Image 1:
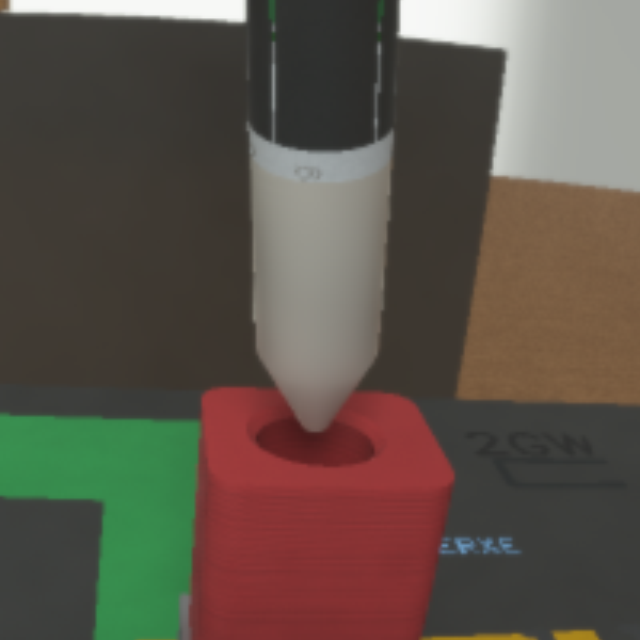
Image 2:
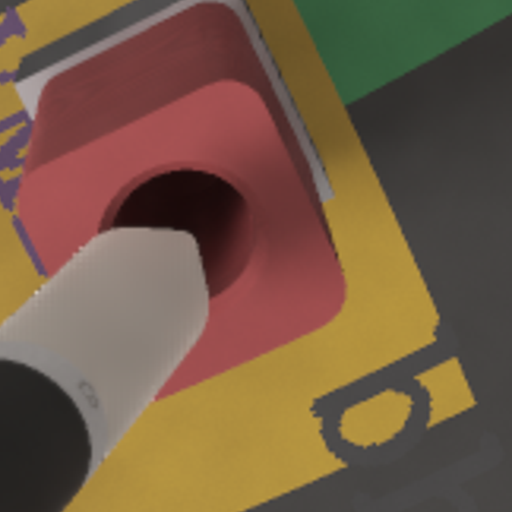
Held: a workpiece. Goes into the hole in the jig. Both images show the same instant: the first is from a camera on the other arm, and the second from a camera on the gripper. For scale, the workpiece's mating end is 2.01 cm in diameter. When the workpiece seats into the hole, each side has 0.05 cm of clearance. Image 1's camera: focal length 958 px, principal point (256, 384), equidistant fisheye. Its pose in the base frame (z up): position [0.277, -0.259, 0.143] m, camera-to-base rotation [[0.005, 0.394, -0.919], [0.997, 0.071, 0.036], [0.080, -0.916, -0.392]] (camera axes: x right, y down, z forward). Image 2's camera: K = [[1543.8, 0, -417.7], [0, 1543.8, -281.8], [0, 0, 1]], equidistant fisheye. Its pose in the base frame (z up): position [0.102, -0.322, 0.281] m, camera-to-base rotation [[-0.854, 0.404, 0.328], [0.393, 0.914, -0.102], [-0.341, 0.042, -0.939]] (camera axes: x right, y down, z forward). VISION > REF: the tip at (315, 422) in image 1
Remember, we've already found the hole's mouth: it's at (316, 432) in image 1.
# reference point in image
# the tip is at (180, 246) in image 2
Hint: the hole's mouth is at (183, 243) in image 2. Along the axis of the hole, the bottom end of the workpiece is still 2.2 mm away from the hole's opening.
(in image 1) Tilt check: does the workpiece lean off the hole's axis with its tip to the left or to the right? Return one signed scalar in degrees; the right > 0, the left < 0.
4
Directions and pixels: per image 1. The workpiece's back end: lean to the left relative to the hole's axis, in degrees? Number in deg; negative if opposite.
4
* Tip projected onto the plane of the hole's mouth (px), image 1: (314, 433)
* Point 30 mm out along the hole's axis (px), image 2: (187, 330)
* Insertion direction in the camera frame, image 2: [0.34, -0.04, 0.94]
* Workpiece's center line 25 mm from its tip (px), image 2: (118, 318)
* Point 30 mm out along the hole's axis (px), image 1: (335, 270)
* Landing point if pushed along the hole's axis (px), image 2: (180, 241)
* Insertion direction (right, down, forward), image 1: [-0.08, 0.92, 0.39]
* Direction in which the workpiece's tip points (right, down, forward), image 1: [0.02, 0.74, 0.67]
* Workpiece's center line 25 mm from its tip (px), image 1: (318, 309)
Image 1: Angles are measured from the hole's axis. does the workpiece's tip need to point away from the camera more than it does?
no
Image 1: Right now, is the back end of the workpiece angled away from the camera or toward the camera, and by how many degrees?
Toward the camera, 20 degrees
